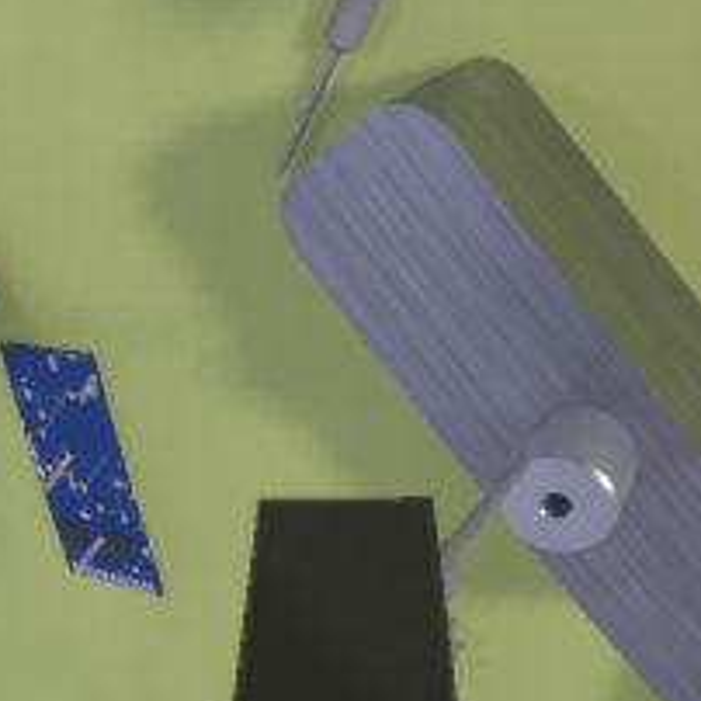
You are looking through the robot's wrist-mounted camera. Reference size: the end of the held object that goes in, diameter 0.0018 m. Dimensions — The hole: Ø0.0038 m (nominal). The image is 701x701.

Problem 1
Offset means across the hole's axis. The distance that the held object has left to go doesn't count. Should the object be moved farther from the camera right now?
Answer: Yes

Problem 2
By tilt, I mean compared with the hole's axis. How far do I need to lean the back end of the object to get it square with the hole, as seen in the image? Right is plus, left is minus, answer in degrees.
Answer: 4°

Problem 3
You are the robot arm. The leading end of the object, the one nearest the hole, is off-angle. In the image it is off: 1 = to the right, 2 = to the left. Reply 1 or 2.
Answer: 1

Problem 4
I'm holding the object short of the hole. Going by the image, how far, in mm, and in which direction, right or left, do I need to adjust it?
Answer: 5.6 mm, right

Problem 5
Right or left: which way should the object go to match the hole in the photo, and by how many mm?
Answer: Right, 5.6 mm

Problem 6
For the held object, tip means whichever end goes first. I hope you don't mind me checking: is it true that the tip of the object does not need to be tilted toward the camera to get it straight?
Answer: No

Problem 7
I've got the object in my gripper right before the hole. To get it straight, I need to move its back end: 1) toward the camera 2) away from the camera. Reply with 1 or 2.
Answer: 2
